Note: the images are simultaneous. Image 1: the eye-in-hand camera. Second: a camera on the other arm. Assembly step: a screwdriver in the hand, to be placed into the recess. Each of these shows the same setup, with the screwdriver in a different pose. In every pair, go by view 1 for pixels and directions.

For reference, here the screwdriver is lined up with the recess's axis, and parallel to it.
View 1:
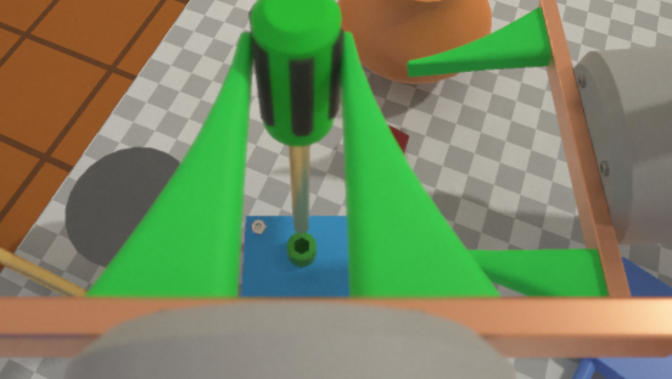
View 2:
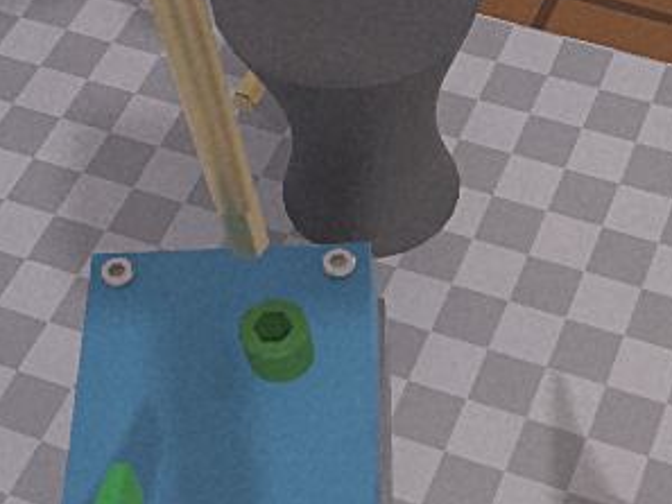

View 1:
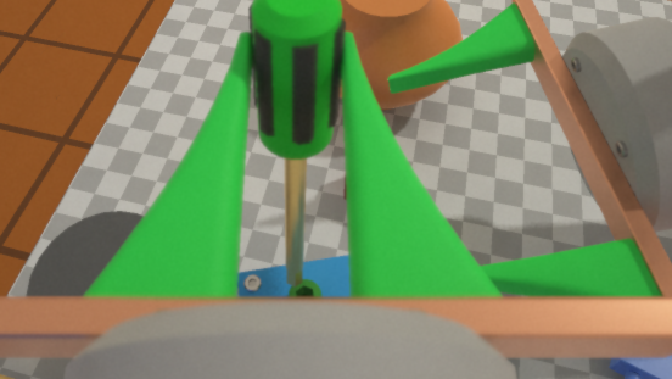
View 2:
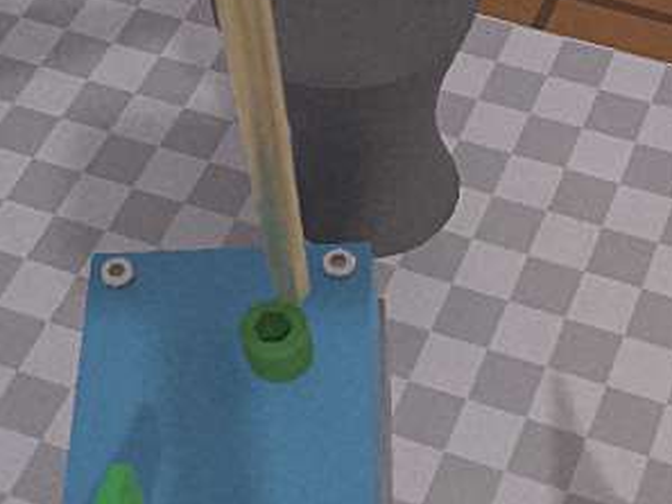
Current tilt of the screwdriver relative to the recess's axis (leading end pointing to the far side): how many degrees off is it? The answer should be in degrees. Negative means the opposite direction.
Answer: -4
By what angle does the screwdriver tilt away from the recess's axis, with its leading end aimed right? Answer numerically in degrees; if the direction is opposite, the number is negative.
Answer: -2
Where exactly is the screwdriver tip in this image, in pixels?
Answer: (294, 279)
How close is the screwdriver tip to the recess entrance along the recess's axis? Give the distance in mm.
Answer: 5.6 mm
